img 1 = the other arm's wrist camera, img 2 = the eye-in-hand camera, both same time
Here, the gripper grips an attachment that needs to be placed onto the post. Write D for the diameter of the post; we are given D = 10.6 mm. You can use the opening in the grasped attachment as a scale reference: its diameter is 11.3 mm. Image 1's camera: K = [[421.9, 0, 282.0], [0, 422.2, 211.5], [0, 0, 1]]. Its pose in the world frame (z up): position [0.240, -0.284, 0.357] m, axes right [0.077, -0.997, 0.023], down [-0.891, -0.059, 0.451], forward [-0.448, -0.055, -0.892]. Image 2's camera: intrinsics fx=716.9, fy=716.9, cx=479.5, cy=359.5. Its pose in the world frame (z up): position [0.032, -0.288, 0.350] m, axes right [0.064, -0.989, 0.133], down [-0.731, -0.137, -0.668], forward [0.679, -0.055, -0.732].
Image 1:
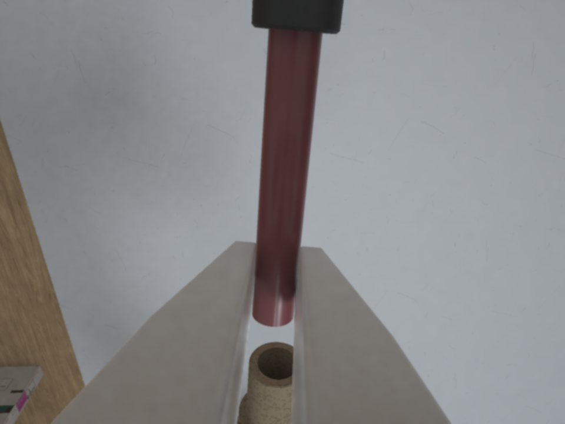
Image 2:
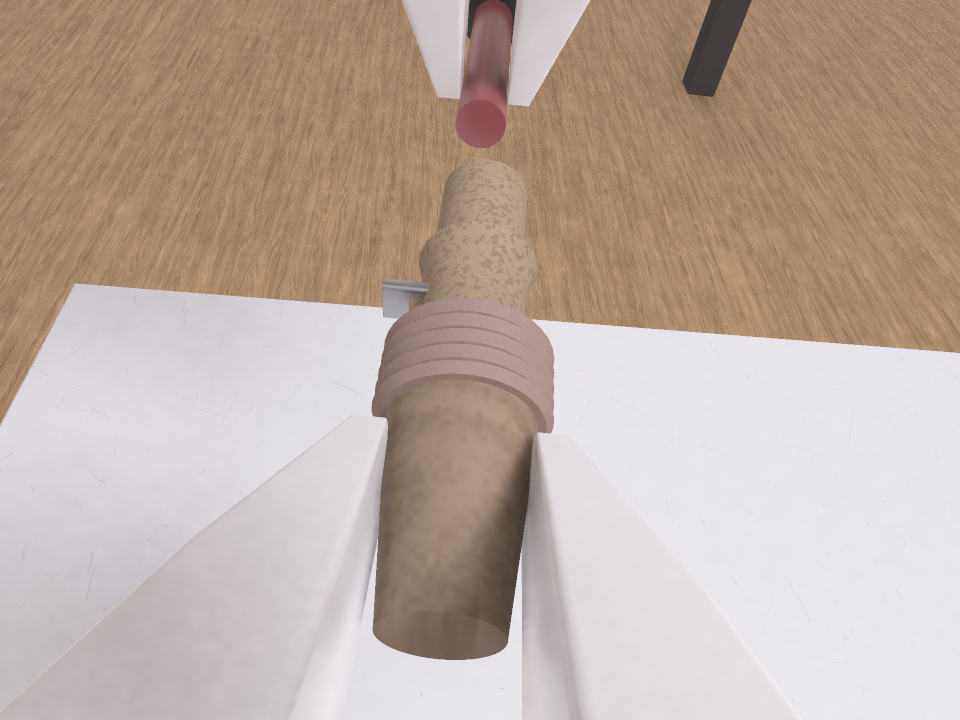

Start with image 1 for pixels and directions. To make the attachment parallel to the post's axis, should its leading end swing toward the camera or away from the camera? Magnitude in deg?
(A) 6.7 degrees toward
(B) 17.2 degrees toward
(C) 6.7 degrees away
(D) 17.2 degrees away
C

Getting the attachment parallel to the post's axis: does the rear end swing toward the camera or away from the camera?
toward

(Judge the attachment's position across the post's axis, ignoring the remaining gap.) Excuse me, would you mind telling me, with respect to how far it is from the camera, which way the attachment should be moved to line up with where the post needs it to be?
Nearer the camera

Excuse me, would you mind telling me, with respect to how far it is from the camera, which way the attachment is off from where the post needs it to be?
Too far from the camera

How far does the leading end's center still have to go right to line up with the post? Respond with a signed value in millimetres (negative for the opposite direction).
-2.4

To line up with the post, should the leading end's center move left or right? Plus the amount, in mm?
left, 2.4 mm
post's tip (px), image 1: [272, 313]
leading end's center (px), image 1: [277, 362]
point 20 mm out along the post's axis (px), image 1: [267, 375]
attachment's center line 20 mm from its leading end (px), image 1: [272, 408]
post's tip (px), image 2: [480, 124]
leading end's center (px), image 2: [485, 194]
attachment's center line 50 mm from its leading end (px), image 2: [464, 400]
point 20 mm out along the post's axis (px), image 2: [474, 171]
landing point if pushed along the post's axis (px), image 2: [490, 146]
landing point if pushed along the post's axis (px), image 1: [282, 303]
